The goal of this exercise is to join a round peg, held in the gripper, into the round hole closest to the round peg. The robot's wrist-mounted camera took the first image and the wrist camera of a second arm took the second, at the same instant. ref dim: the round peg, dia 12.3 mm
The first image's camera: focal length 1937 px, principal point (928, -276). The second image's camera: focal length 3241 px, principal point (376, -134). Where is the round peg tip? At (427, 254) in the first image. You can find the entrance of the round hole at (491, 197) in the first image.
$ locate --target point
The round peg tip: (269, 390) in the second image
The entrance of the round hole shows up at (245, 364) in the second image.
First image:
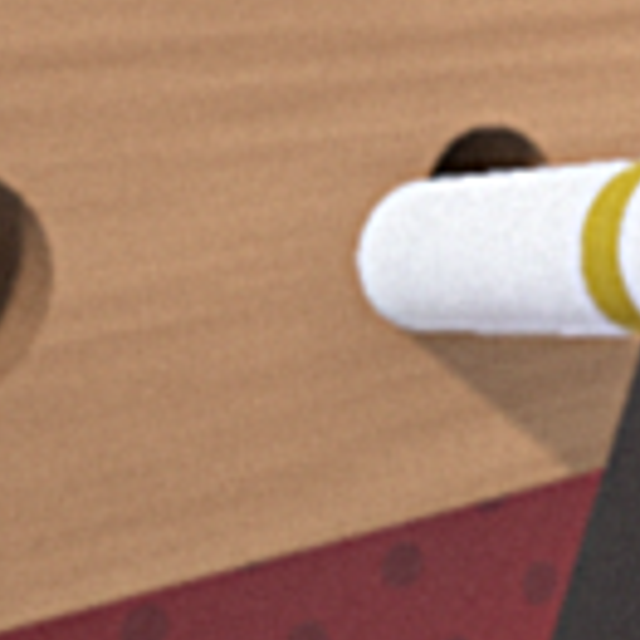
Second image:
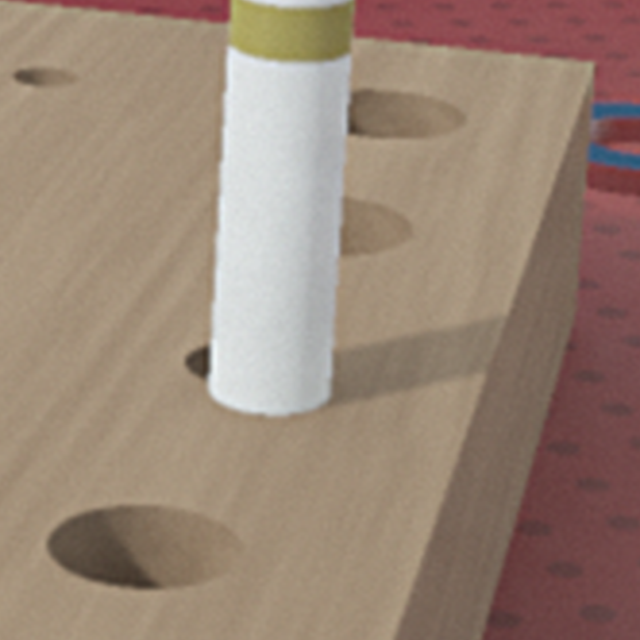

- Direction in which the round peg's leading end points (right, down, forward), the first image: [-0.64, 0.22, 0.74]
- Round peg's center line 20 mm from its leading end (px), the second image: (280, 206)
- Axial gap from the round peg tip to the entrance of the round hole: 0 mm
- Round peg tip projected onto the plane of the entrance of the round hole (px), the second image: (269, 391)
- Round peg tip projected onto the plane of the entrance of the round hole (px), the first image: (426, 255)
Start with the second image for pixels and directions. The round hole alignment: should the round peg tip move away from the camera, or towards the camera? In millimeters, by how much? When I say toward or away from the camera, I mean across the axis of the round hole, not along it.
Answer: 7 mm away
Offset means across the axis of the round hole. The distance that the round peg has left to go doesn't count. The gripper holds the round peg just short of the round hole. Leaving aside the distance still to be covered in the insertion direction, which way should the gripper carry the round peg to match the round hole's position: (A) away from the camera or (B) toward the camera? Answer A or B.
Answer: A
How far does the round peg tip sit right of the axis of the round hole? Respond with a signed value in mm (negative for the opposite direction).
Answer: 3
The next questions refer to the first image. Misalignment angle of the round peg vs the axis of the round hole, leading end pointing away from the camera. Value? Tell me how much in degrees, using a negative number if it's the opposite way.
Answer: 0
